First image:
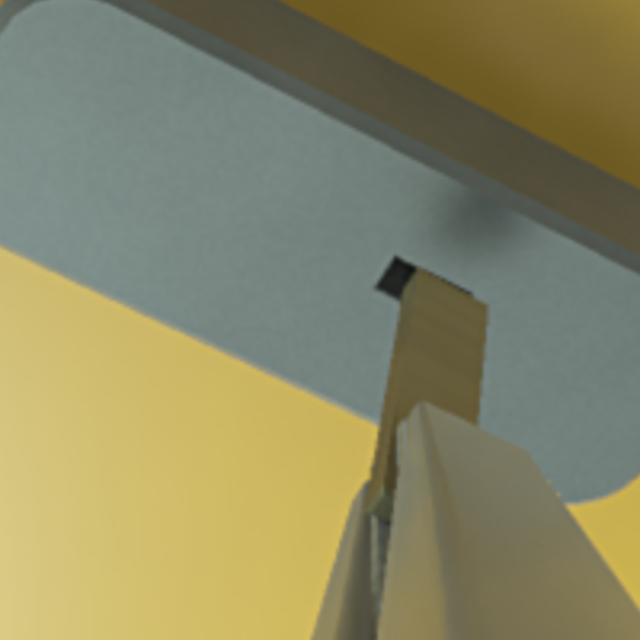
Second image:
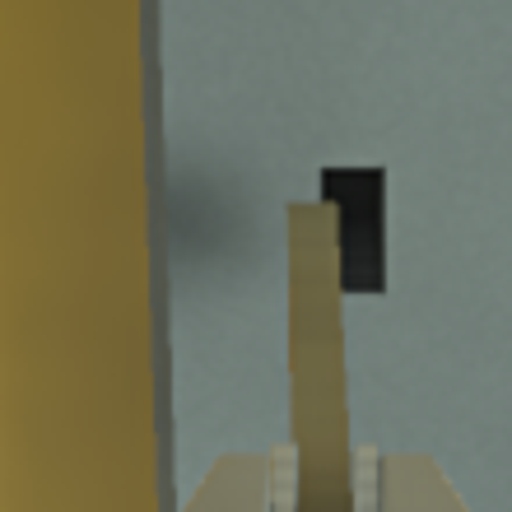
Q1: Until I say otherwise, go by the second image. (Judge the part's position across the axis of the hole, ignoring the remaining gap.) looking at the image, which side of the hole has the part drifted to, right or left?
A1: left
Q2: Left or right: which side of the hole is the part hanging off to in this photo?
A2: left
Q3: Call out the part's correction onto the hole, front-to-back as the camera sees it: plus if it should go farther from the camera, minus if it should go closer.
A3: +1 mm
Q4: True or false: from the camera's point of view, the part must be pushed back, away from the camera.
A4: True
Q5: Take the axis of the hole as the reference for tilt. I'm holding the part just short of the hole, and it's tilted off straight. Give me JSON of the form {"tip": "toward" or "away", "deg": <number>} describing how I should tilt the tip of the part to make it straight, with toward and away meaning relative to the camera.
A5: {"tip": "away", "deg": 6}
